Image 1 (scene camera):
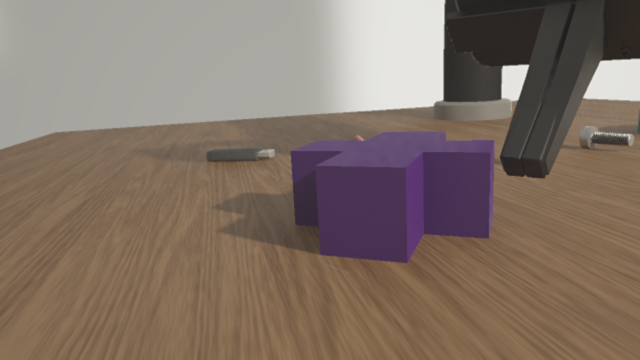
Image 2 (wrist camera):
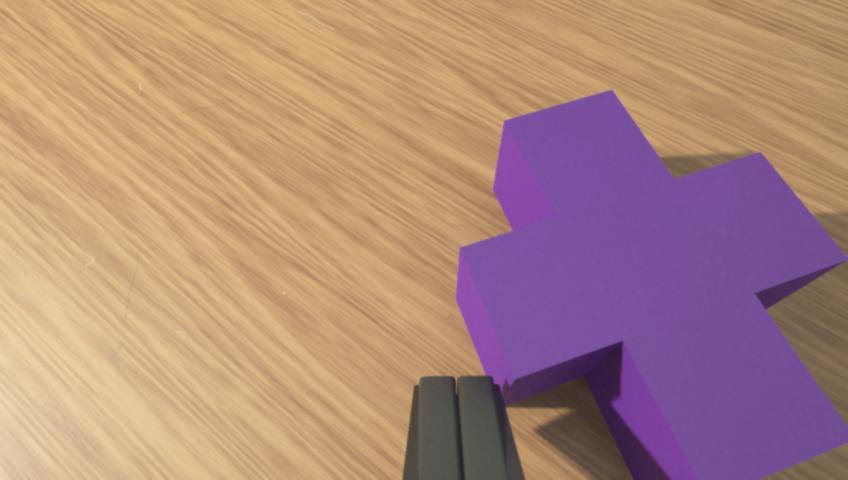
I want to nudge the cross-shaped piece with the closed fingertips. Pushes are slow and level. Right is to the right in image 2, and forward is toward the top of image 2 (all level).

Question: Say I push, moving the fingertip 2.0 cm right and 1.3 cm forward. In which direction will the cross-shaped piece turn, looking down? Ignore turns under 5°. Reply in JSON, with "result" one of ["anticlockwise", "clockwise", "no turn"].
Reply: {"result": "no turn"}

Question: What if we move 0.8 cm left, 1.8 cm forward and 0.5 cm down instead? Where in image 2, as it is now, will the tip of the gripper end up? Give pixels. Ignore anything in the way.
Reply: (418, 320)

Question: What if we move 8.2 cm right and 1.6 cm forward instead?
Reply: (837, 315)
